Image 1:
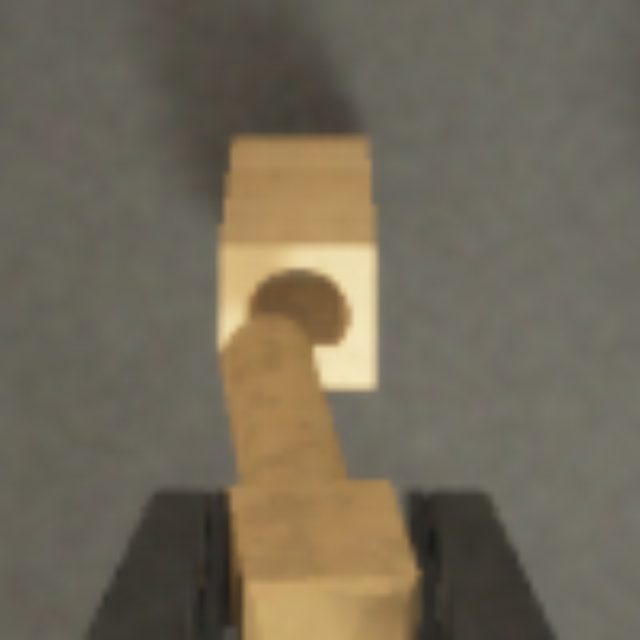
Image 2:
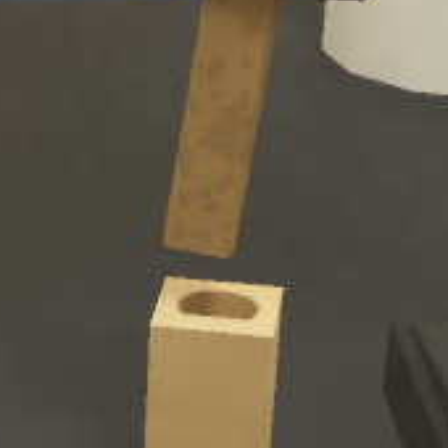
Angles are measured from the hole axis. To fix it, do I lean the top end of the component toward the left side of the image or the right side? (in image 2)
Left side

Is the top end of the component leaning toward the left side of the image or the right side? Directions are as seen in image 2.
Right side

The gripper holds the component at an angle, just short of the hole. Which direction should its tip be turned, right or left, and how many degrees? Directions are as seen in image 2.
Right, 6 degrees

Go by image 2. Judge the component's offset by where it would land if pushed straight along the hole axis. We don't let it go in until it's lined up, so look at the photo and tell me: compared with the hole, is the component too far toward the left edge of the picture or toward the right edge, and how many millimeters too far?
Toward the left edge, 3.2 mm

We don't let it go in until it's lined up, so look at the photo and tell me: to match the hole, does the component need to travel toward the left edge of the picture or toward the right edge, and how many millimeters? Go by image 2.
Toward the right edge, 3.2 mm

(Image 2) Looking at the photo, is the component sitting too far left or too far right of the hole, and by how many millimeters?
Too far left, 3.2 mm
